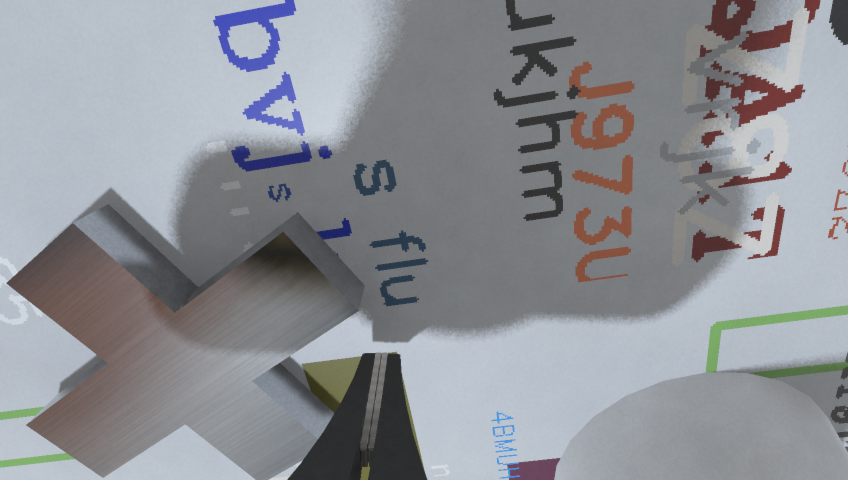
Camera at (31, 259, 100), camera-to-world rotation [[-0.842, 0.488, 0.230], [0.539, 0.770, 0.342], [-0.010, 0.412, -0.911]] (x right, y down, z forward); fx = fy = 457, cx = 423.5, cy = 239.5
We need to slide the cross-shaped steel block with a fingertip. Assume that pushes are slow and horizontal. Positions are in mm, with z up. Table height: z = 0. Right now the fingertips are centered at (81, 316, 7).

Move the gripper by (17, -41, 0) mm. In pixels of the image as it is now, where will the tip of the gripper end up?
(218, 271)

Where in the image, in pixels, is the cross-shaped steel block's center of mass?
(191, 356)

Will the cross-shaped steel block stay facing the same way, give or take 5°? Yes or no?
No
